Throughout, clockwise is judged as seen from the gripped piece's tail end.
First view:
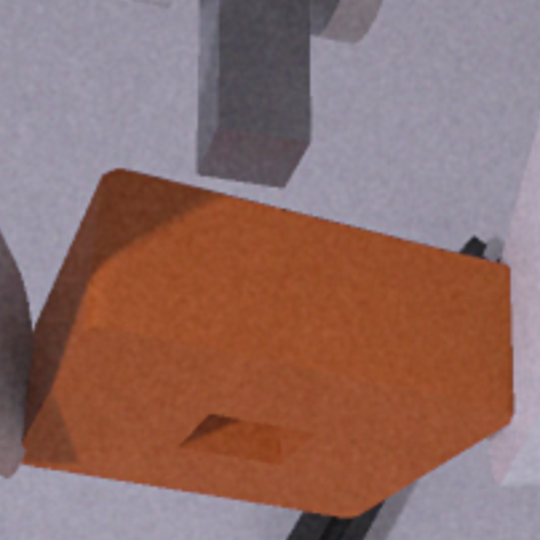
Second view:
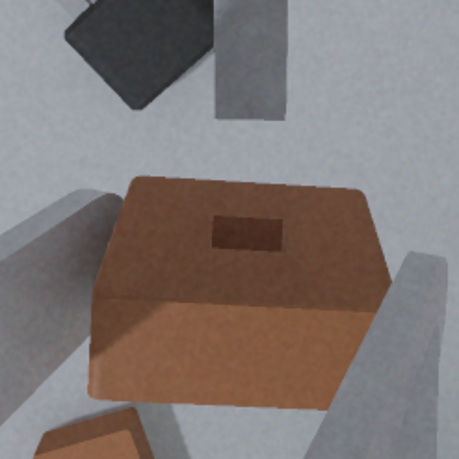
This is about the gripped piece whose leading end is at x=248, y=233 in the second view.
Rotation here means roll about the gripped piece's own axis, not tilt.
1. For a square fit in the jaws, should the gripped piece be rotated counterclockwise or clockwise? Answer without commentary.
counterclockwise
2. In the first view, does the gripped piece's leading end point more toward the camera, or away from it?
away
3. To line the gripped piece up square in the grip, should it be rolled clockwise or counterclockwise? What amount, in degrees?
22 degrees counterclockwise
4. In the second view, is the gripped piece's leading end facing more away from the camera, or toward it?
toward
